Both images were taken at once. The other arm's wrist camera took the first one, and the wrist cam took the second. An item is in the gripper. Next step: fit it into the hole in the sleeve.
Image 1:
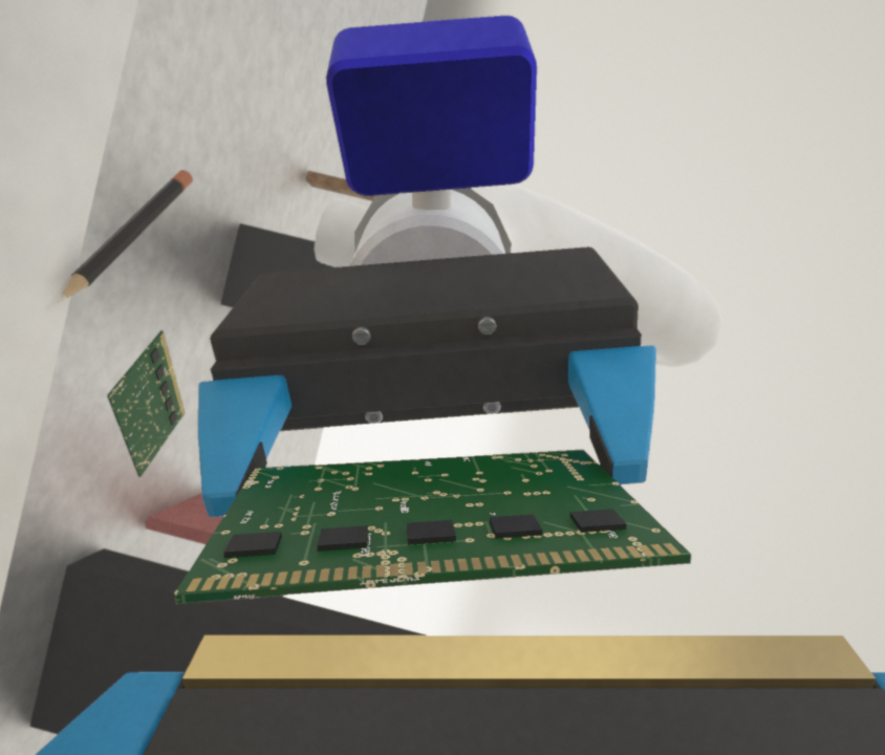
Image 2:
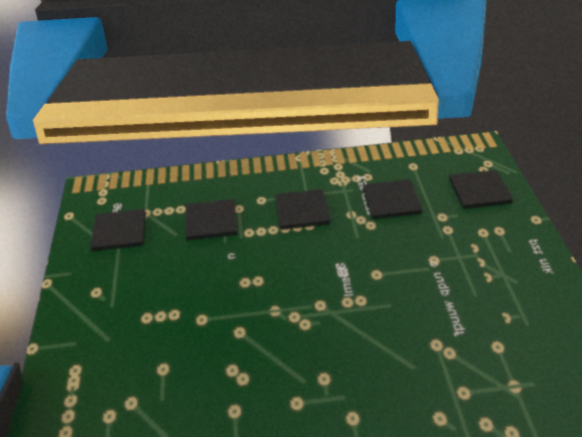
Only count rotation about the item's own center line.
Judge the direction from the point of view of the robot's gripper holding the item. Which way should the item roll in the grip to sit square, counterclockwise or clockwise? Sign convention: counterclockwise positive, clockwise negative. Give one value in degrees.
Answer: -3
